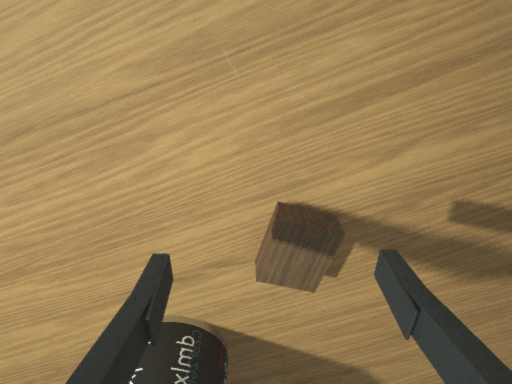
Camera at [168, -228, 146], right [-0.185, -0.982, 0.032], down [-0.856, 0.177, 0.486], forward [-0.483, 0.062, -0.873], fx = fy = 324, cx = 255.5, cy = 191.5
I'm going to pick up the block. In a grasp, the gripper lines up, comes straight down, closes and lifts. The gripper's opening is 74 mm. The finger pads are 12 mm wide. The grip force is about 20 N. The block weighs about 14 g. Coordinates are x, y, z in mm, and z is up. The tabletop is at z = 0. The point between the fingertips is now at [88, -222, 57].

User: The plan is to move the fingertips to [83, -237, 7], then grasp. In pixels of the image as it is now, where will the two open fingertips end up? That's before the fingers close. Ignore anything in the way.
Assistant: [222, 199] and [370, 197]

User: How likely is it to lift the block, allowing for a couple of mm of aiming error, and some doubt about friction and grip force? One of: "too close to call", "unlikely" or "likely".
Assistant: unlikely
